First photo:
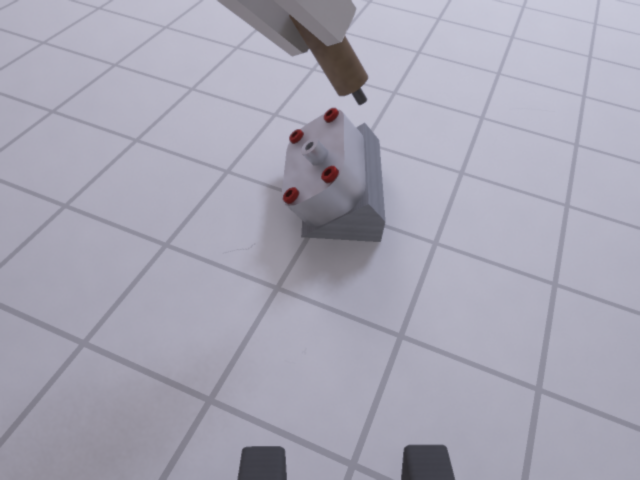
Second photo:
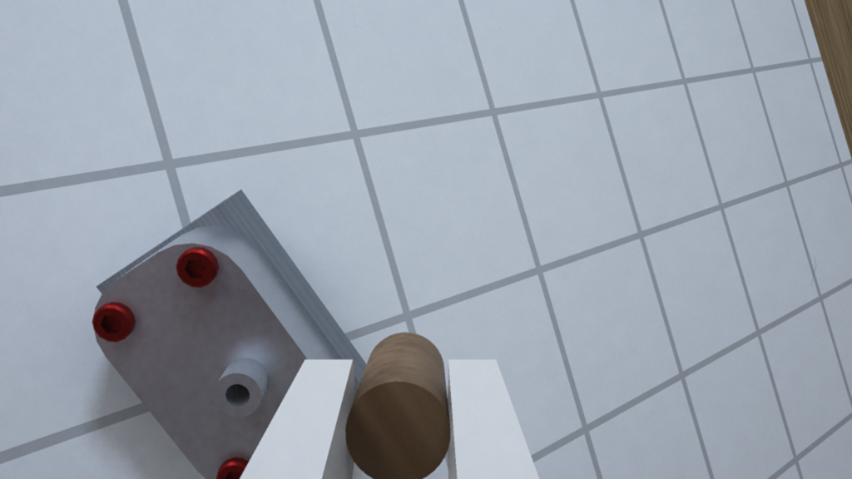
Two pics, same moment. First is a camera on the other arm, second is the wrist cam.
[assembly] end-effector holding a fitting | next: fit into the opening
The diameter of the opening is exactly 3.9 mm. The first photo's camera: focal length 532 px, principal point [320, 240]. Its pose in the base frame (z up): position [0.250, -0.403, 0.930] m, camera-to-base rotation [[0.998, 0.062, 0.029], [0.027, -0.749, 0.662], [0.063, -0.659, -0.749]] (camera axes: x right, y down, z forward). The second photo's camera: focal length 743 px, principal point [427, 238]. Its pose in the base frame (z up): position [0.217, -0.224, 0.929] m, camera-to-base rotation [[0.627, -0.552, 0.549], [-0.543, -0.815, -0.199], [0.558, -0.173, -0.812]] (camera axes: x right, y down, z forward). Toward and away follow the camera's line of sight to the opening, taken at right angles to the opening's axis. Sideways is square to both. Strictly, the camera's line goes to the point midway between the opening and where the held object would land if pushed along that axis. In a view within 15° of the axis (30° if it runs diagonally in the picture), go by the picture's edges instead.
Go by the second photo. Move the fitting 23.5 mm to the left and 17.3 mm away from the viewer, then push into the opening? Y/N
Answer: No. Tilt the fitting's rear end 4° to the right and 9° away from the viewer, pivoting on its tip. Then make that move, and slide it straight in.
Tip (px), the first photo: [362, 102]
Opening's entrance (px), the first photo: [309, 146]
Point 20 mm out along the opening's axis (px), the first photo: [272, 107]
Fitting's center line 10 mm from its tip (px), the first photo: [347, 75]
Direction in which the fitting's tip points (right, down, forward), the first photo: [0.52, 0.68, 0.52]
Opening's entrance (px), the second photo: [237, 395]
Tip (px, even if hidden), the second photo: [406, 360]
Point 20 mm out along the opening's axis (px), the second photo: [203, 458]
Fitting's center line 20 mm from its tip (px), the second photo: [402, 397]
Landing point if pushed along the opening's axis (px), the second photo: [407, 340]
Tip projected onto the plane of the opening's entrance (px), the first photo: [377, 119]
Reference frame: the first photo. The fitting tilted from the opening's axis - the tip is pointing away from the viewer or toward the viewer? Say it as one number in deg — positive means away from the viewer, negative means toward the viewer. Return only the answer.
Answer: -6
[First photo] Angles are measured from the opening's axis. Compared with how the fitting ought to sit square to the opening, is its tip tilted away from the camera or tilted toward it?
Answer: Toward it
